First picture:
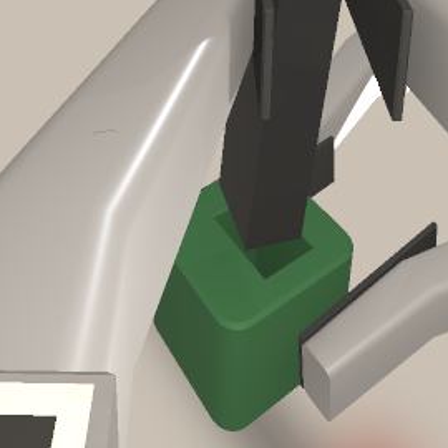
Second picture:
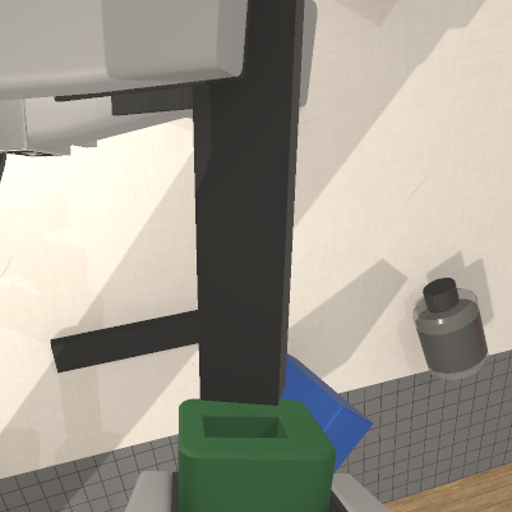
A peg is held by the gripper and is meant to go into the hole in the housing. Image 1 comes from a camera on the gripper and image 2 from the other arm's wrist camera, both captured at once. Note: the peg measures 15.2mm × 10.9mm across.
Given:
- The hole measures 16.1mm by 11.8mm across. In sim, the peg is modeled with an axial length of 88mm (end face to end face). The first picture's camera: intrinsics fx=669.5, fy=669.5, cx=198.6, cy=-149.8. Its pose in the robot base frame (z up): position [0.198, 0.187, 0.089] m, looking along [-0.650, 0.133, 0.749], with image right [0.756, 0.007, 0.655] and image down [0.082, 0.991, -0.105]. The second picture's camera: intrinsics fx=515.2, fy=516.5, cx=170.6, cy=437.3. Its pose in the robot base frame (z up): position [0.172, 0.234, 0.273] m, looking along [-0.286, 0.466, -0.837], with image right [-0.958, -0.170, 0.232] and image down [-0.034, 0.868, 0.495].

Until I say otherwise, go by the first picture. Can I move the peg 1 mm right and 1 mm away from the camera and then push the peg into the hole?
Not yet. Tilt the peg's rear end 3.7 deg left, pivoting on its leading end. Roll it 17.3 deg counterclockwise, as seen from its rear end. Then make that move, and push it straight in.
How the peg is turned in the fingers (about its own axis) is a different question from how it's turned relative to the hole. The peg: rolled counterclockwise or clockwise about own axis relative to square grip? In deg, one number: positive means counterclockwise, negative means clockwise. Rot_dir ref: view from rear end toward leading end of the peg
17.4
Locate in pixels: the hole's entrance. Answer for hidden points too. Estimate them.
[262, 231]
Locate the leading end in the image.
[258, 211]
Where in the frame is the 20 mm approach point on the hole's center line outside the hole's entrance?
[267, 148]
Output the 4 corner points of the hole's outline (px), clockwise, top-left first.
[214, 216], [260, 190], [312, 246], [265, 277]
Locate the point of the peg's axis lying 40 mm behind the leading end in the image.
[282, 34]
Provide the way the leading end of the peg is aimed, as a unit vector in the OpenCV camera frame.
[-0.08, 0.94, 0.33]
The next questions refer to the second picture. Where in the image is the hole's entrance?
[244, 425]
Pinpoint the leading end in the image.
[243, 393]
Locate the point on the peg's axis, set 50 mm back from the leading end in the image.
[247, 98]
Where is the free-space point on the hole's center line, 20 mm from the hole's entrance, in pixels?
[250, 326]
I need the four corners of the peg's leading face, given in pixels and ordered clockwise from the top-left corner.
[213, 382], [285, 386], [278, 406], [200, 400]
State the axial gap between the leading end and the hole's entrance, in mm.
6 mm
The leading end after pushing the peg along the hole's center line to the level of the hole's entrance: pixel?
[241, 422]
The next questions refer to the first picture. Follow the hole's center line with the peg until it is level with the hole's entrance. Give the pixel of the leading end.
[256, 236]
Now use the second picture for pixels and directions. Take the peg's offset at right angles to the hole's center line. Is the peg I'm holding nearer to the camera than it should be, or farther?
It's farther than it should be.
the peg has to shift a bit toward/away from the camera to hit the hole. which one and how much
toward, 2 mm
